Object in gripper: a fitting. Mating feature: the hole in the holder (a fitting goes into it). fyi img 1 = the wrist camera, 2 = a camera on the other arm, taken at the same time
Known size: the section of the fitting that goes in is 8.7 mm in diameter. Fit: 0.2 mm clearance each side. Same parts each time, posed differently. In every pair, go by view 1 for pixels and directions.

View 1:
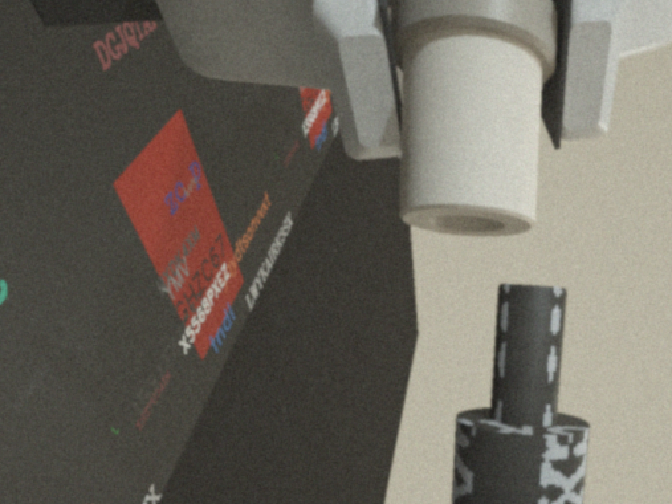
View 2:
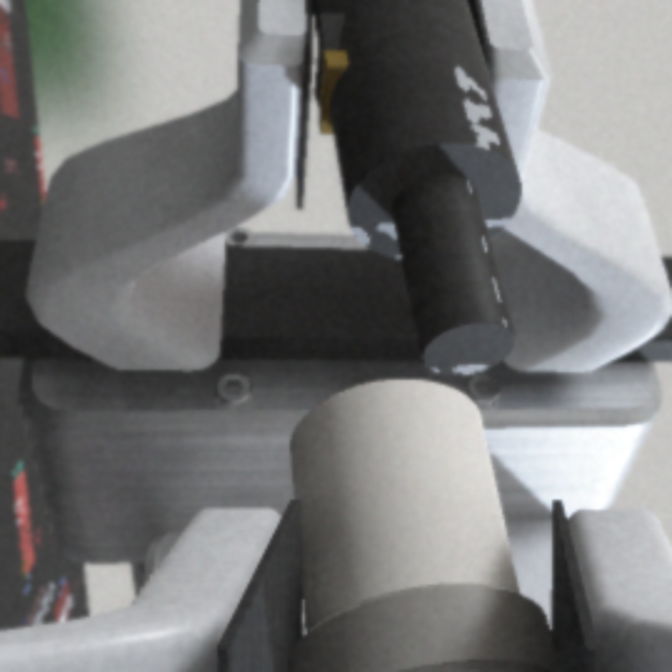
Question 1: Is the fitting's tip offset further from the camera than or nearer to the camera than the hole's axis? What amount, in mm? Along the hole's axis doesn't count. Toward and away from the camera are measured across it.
1.6 mm further

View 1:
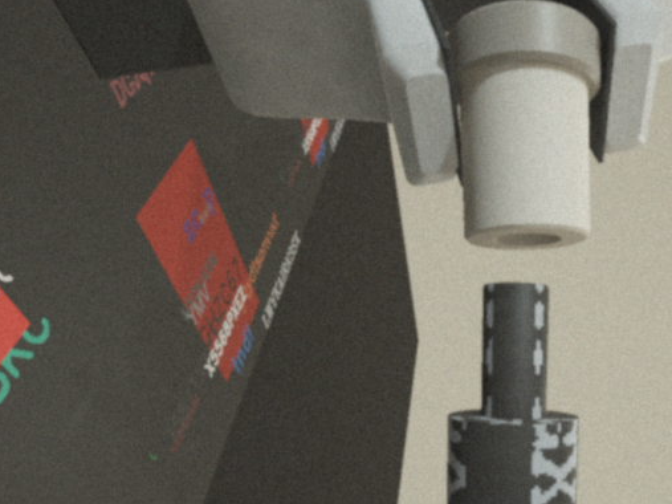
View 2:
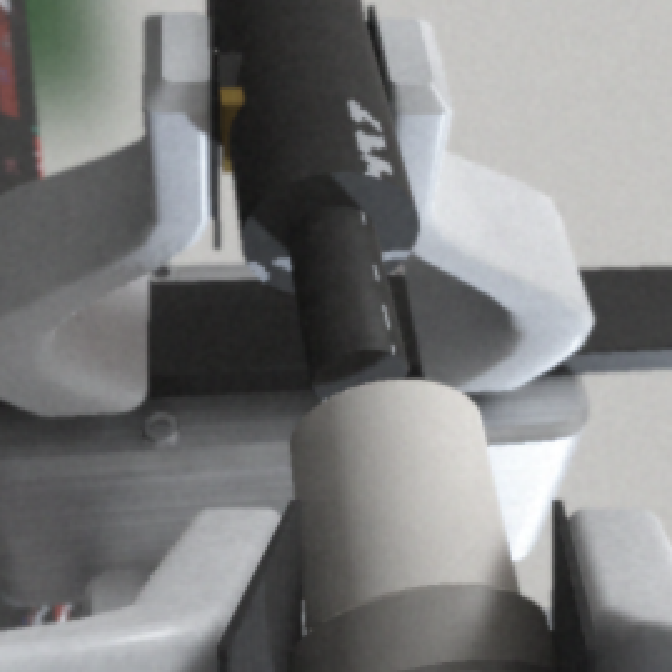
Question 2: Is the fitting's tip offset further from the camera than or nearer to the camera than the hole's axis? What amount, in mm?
0.0 mm

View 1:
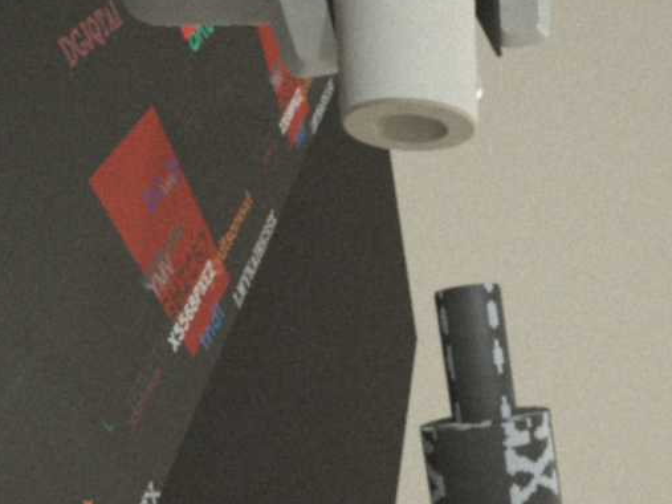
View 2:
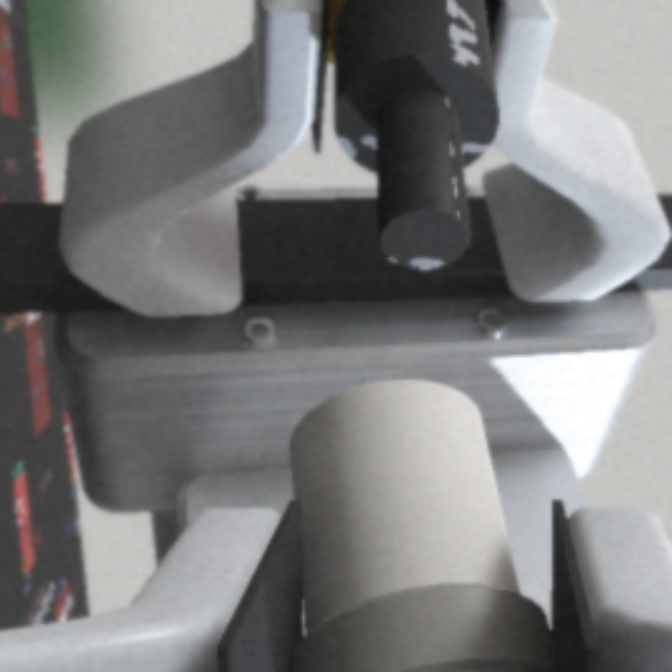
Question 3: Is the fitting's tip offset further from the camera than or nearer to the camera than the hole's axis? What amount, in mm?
2.9 mm further

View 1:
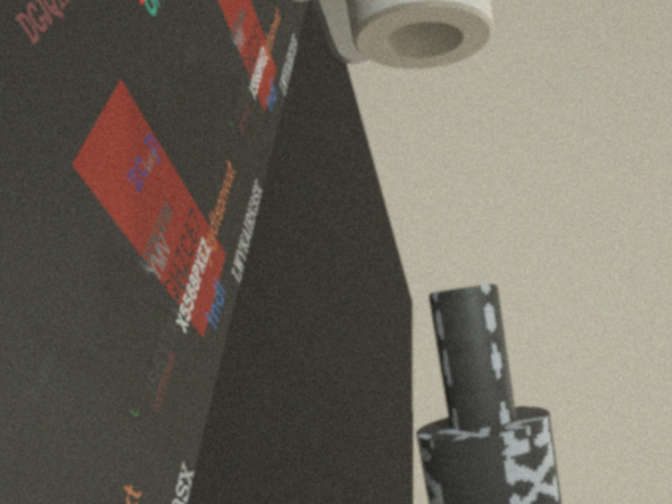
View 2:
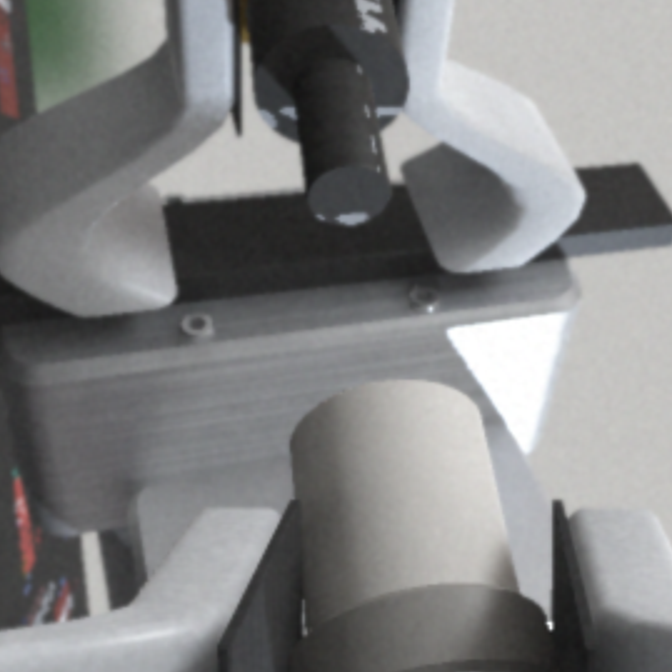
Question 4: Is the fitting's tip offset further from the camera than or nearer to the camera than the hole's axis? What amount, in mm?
0.1 mm further

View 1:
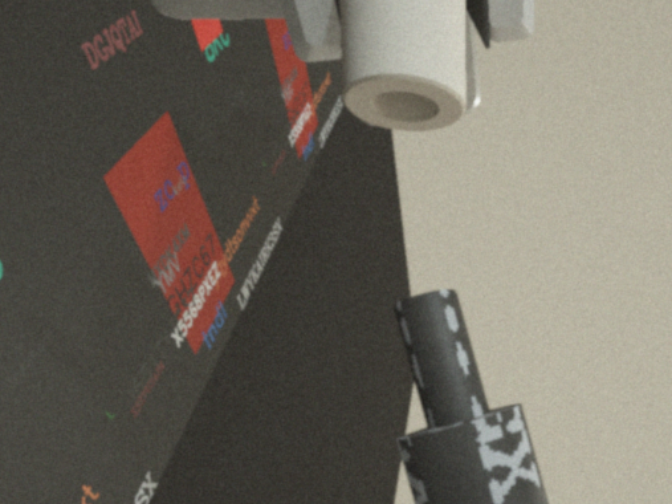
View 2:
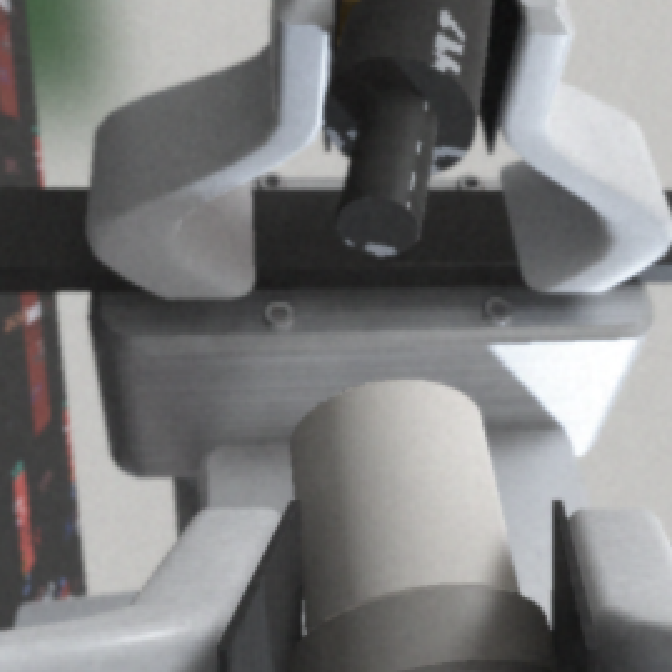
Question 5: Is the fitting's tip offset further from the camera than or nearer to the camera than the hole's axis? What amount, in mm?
2.0 mm nearer
